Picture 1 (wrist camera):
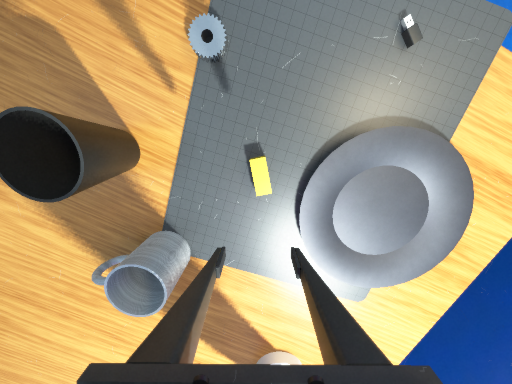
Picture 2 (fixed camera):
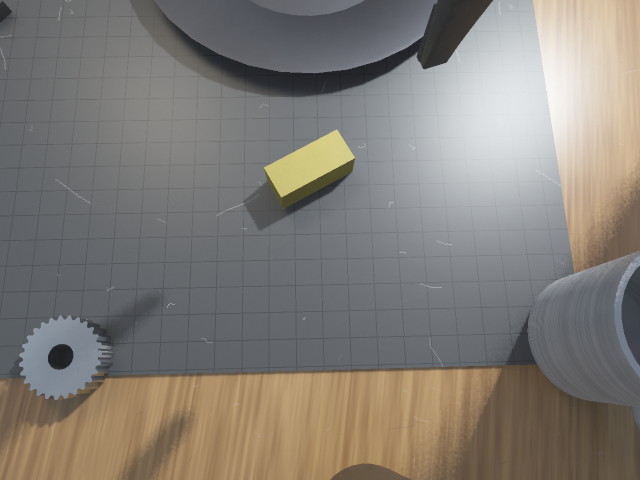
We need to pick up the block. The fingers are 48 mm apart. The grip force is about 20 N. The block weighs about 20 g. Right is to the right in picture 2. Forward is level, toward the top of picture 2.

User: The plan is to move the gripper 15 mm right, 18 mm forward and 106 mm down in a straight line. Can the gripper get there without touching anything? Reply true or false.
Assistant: true
